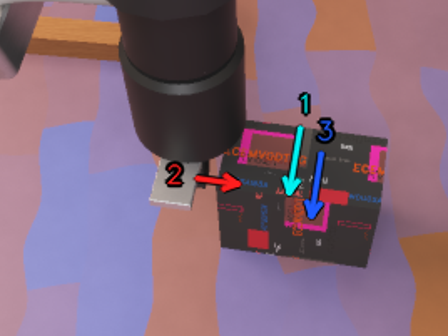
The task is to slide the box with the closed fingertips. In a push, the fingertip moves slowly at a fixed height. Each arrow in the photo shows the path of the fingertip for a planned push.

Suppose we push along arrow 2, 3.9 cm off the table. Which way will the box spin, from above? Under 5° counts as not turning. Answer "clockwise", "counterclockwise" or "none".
none
